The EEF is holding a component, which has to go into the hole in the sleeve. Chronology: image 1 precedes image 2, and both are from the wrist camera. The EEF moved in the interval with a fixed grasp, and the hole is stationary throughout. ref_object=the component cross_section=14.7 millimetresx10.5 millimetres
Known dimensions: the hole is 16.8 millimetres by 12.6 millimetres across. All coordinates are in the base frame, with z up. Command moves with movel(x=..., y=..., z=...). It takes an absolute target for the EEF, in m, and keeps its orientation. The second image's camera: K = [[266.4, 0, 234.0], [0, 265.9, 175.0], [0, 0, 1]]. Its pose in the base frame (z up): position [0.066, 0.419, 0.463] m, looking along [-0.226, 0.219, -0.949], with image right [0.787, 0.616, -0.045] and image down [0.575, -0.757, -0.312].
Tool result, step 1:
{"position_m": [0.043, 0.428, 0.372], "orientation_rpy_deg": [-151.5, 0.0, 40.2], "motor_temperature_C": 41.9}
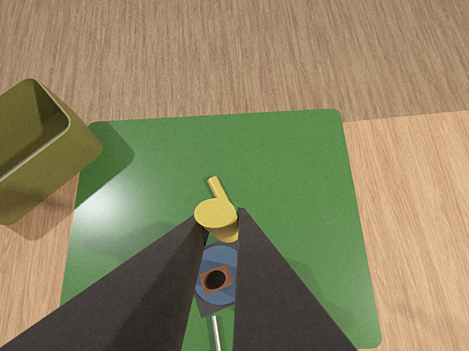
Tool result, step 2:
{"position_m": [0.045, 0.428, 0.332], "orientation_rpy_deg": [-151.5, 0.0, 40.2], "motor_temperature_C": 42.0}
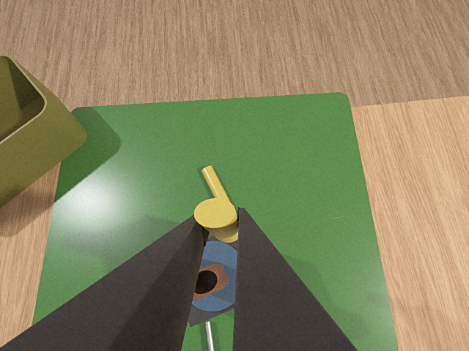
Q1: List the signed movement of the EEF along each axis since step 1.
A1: [0.002, 0.000, -0.040]
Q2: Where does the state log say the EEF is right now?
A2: [0.045, 0.428, 0.332]
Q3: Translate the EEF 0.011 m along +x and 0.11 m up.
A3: movel(x=0.056, y=0.428, z=0.442)
